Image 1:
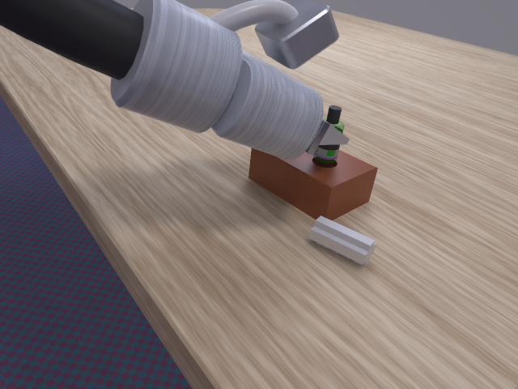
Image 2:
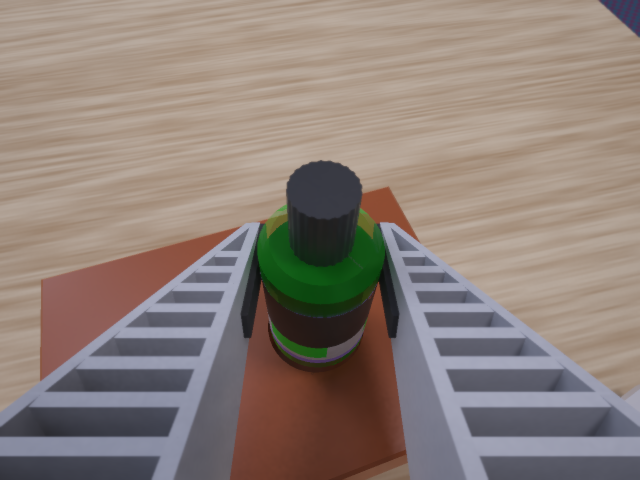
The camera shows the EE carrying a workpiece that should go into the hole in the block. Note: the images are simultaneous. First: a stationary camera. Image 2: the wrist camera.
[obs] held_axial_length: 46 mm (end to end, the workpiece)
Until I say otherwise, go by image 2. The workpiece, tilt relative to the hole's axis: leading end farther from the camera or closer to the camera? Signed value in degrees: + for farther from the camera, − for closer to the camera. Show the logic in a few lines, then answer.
Leading end at (317, 324)
30 mm back along its center line: (320, 253)
If it were straight, that would be at (316, 253)
The difference has a component of 0.2 px closer to the camera
At about 5.23 px/mm, that's 0.2 / 5.23 = 0.0 mm
Its top leans asin(0.0 / 30) = 0° that way
Answer: 0
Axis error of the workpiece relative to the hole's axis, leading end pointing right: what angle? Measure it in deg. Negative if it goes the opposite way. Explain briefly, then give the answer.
Leading end at (317, 324)
30 mm back along its center line: (320, 253)
If it were straight, that would be at (316, 253)
The difference has a component of 4.4 px right
At about 6.14 px/mm, that's 4.4 / 6.14 = 0.7 mm
Its top leans asin(0.7 / 30) = 1° that way, so its leading end points left
Answer: -1
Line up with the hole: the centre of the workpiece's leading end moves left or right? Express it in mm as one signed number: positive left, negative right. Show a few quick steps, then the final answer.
Leading end at (317, 324), hole at (316, 324)
Gap along the axis ≈ 2.6 mm
Pushed straight in, it lands at (317, 329)
Its miss has a component of 1.0 px right
Scale that way ≈ 4.42 px/mm
Offset = 1.0 / 4.42 = 0.2 mm
Answer: +0.2
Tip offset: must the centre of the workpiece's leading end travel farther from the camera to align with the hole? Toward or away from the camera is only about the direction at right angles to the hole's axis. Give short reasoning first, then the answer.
Image 2: leading end at (317, 324), hole at (316, 324)
Image 1: leading end at (324, 159), hole at (324, 161)
Let g be the gap along the axis, d the offset away from image 2's camera, and s the offset to the right in image 2
s ≈ 0.2 mm
In image 2 it looks 0.0 mm out along the axis: 0.38 g + 0.92 d = 0.0
In image 1 it looks 2.0 mm out along the axis: 0.91 g + 0.25 d - 0.33 s = 2.0
Solving: g = 2.6 mm, d = -1.1 mm
Answer: Yes
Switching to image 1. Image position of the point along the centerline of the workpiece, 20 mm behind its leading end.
(328, 137)
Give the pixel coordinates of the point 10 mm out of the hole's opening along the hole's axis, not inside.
(326, 151)
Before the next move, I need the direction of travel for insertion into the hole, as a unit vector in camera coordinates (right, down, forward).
[-0.10, 0.86, 0.51]
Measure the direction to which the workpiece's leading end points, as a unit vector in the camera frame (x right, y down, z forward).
[-0.11, 0.84, 0.53]
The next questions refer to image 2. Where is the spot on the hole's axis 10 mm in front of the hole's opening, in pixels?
(315, 305)
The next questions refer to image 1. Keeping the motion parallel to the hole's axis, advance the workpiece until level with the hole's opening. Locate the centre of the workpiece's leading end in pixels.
(323, 162)
